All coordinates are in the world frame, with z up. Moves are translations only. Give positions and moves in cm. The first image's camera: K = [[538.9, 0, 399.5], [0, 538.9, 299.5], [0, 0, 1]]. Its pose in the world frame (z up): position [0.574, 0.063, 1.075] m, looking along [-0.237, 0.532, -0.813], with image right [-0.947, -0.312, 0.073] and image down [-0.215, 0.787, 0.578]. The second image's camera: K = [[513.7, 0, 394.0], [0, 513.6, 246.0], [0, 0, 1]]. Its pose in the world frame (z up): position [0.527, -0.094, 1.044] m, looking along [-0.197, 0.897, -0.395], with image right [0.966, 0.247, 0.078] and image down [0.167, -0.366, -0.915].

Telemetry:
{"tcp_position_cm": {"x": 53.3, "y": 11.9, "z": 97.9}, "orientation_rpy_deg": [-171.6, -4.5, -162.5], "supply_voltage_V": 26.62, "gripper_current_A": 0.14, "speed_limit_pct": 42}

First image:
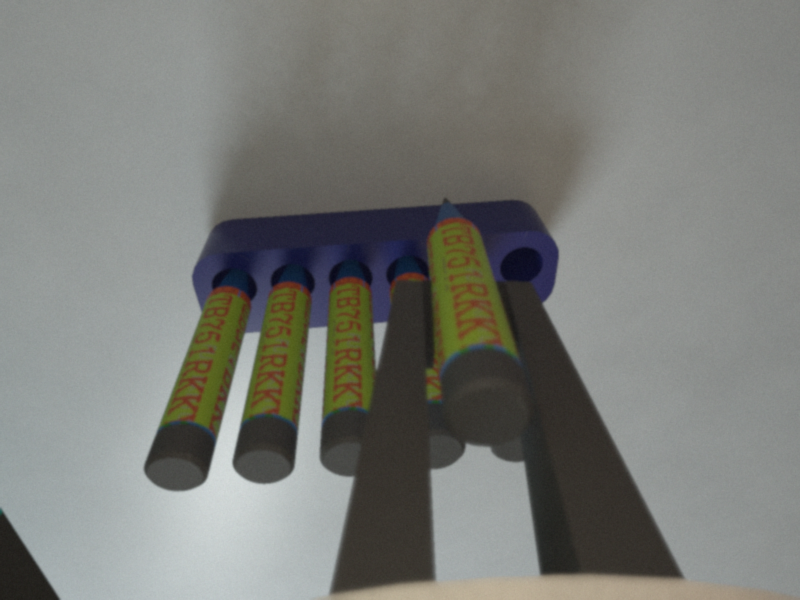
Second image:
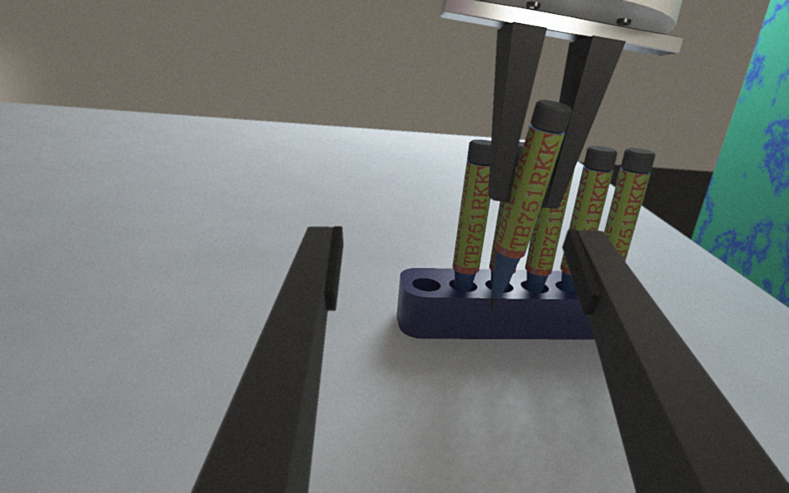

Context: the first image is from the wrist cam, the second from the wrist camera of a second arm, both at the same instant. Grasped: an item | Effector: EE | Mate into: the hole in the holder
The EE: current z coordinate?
97.9 cm

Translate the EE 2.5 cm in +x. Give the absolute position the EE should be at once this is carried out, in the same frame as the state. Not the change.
{"x": 55.8, "y": 11.9, "z": 97.9}

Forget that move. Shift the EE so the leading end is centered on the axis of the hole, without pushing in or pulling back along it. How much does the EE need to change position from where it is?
{"x": -3.4, "y": 1.6, "z": 0.0}
